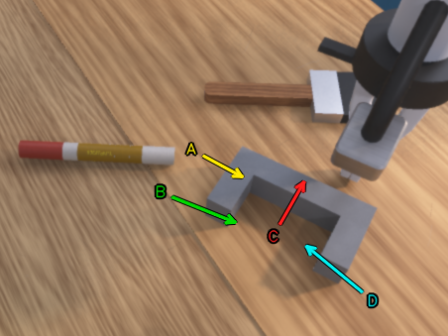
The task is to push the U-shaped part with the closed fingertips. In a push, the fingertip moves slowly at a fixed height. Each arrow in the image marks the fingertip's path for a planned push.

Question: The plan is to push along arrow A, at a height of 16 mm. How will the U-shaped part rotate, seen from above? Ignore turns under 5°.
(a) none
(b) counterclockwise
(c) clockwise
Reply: a
